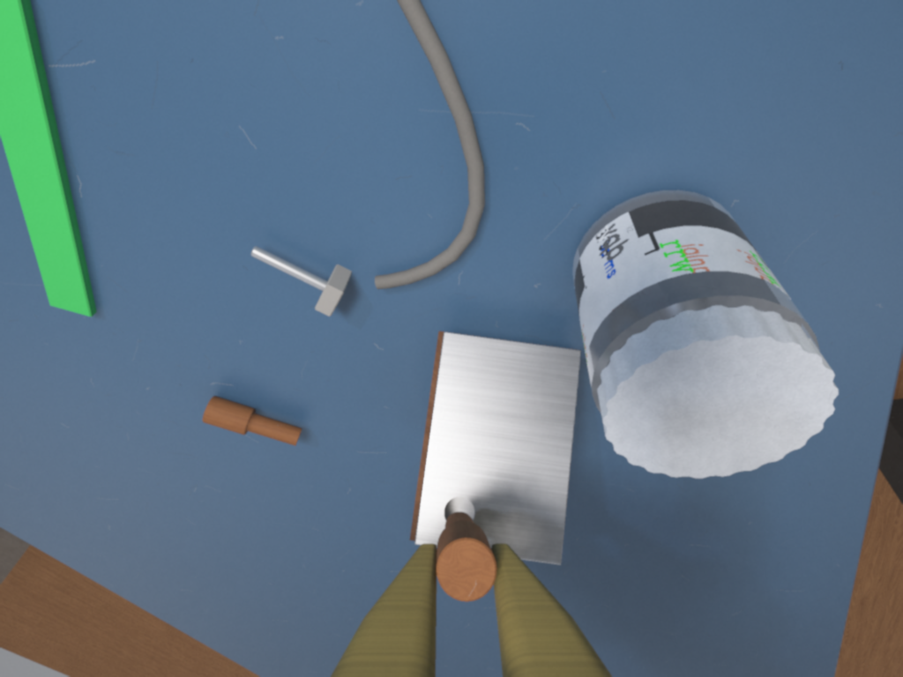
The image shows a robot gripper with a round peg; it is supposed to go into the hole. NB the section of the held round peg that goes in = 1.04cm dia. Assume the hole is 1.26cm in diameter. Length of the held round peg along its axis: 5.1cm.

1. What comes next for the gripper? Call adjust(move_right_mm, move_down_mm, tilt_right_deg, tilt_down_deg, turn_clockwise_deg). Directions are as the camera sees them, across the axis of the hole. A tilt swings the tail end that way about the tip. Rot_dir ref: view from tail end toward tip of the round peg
adjust(0.7, -0.2, 0, 0, 0)
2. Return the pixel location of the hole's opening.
[459, 512]
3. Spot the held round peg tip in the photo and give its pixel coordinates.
[459, 526]
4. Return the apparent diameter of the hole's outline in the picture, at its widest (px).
32
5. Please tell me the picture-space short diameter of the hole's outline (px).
31
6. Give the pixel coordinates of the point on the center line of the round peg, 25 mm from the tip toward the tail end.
[462, 544]
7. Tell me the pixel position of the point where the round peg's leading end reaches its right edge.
[474, 526]
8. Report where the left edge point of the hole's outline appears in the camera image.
[443, 512]
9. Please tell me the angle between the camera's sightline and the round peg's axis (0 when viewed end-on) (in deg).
12
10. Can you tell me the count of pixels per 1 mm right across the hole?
2.5
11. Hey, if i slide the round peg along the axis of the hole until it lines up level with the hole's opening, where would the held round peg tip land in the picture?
[457, 513]
